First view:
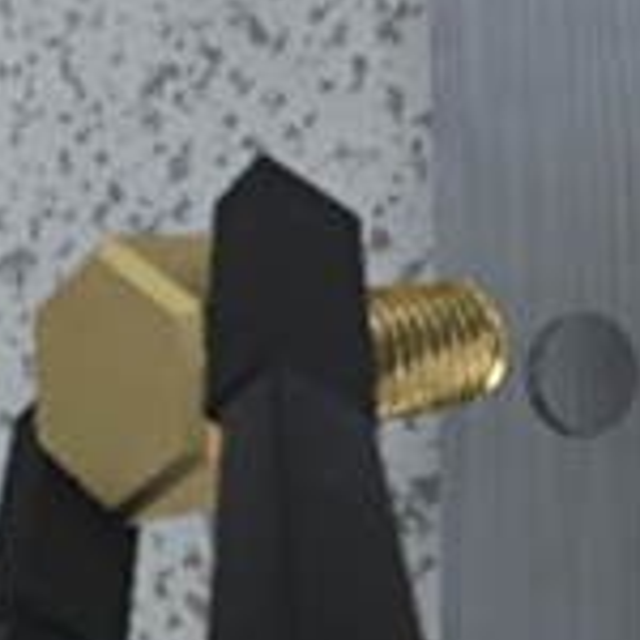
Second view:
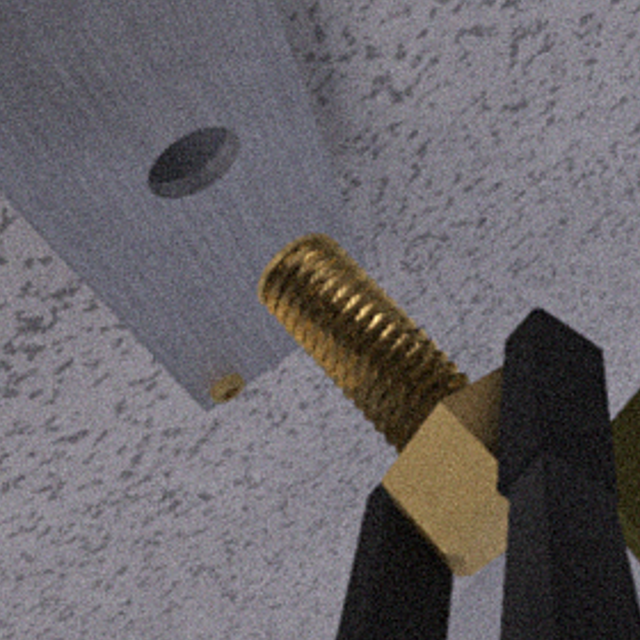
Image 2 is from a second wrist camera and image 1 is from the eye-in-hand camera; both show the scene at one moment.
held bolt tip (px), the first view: (456, 342)
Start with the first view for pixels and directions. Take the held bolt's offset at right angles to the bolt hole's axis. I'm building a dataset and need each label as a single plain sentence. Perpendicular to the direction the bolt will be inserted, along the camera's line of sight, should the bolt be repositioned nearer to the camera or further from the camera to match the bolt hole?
It should be repositioned nearer to the camera.
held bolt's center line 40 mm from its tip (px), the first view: (121, 380)
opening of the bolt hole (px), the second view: (194, 163)
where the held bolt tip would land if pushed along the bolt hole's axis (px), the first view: (555, 341)
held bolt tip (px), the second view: (294, 267)
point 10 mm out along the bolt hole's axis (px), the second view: (233, 217)
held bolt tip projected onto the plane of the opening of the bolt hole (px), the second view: (220, 164)
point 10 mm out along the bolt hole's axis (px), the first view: (532, 376)
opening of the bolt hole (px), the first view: (580, 374)
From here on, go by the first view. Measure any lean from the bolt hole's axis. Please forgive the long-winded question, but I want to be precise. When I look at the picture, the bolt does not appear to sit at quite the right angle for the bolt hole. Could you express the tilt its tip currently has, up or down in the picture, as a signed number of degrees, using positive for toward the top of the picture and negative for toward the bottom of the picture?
+4°
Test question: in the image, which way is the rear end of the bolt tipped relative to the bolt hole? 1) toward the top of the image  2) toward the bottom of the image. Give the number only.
2
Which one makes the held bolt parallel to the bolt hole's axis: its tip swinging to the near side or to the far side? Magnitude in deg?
far side, 6°
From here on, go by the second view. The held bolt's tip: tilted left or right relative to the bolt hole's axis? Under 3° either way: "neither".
left
